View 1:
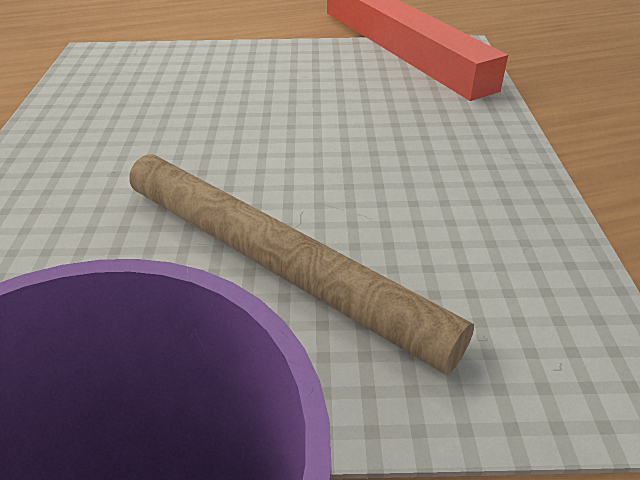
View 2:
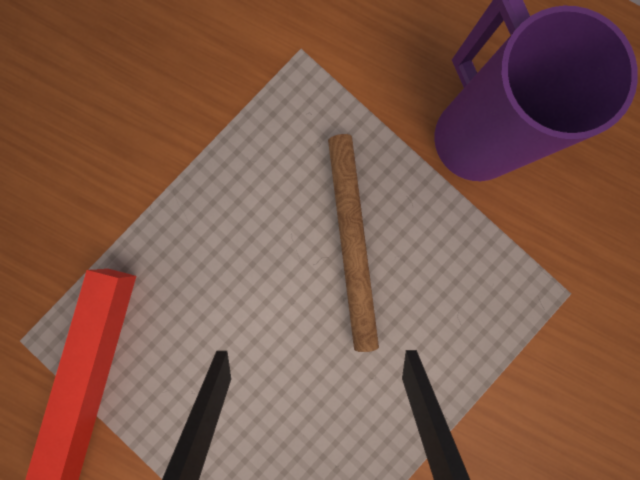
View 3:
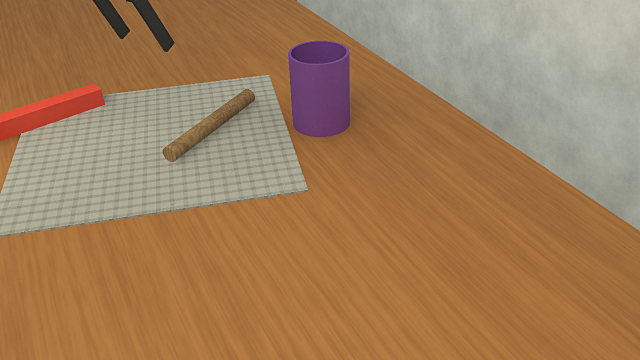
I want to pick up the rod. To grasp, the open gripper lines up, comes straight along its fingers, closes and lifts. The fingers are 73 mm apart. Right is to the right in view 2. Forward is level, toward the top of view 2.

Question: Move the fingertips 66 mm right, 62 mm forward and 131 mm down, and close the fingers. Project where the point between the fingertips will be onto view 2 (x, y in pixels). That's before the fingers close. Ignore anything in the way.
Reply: [394, 235]

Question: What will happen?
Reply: A finger hits the rod on the way in.

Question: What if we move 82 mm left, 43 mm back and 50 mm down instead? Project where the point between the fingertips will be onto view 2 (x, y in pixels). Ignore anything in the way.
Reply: [173, 408]

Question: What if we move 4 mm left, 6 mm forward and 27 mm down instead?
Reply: [308, 332]
